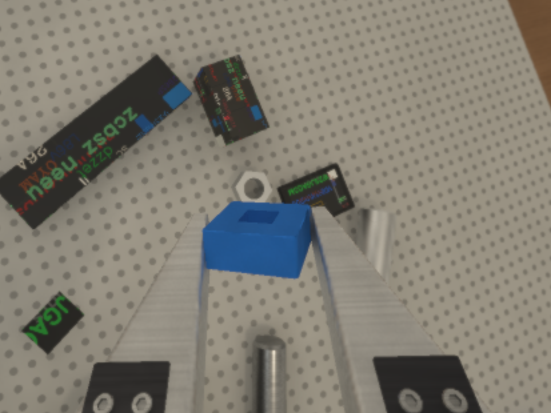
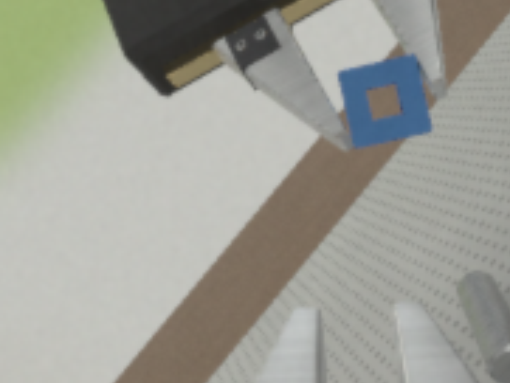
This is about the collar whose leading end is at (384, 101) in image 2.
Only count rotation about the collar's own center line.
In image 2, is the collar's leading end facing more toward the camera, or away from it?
Toward
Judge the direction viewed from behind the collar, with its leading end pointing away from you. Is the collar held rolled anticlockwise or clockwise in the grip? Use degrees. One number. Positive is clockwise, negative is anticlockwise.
-16
